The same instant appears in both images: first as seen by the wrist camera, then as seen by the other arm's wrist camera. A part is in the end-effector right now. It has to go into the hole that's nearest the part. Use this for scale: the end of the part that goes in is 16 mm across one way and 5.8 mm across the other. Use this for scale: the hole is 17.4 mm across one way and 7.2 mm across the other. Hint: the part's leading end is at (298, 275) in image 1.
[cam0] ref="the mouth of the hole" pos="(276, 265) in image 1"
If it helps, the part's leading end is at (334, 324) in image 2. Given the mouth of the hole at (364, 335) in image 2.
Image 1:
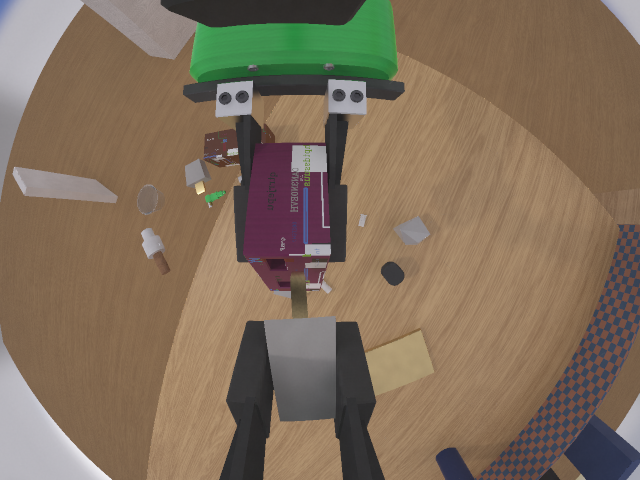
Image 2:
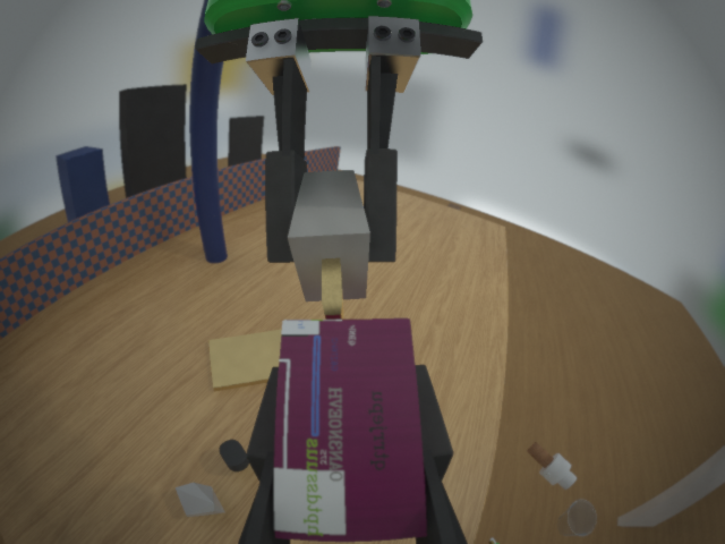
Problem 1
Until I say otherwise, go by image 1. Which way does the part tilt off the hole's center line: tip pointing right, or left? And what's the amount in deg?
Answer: 3 degrees left
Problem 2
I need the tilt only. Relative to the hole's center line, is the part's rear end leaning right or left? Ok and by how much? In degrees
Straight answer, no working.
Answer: 3 degrees right
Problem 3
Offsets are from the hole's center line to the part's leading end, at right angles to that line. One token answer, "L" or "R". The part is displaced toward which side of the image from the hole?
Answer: R
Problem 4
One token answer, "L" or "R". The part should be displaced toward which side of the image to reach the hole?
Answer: L
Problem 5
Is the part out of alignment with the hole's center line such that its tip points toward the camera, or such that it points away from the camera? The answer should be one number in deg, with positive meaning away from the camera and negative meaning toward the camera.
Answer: -1
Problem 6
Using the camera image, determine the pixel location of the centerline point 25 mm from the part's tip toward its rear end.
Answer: (301, 336)
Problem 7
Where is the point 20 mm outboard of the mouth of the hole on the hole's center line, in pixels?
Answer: (276, 313)
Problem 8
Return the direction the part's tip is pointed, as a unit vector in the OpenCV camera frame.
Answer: [-0.08, -0.94, 0.34]
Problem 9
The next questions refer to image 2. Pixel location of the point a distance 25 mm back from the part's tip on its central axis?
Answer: (332, 258)
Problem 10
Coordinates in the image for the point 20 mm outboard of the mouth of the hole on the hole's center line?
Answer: (362, 278)
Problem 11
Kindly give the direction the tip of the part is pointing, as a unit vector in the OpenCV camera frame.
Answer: [0.08, 0.82, -0.56]
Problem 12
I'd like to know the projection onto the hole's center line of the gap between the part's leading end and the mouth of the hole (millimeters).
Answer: 4.0
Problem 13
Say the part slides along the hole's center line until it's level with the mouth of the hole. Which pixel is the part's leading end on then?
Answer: (334, 336)
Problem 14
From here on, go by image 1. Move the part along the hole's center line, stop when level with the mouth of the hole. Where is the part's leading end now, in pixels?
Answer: (298, 265)
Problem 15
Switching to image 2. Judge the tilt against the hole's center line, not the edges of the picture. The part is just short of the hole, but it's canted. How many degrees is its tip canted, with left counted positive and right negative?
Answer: -3°
